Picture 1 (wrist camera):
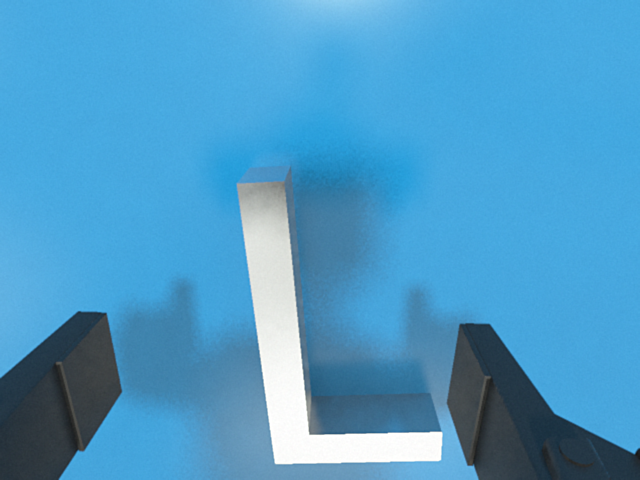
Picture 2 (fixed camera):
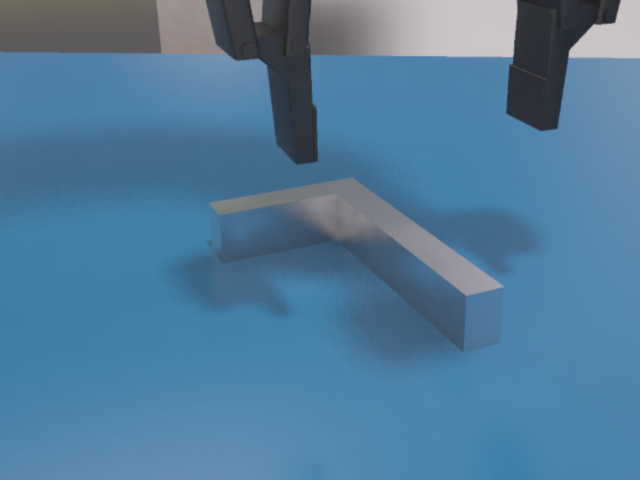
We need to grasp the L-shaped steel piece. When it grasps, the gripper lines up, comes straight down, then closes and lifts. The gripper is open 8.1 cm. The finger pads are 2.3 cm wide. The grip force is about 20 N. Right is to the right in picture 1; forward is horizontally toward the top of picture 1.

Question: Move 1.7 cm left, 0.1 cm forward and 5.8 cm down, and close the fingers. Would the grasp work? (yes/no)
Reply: yes

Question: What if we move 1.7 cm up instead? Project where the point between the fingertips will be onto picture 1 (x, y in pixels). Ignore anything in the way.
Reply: [273, 410]

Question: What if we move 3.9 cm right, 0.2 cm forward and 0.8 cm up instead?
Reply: [458, 377]

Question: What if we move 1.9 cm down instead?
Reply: [289, 316]

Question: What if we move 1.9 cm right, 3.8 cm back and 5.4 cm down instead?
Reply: [350, 353]

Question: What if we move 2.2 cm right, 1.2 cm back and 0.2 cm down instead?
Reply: [370, 395]

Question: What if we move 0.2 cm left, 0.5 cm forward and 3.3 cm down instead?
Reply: [285, 276]
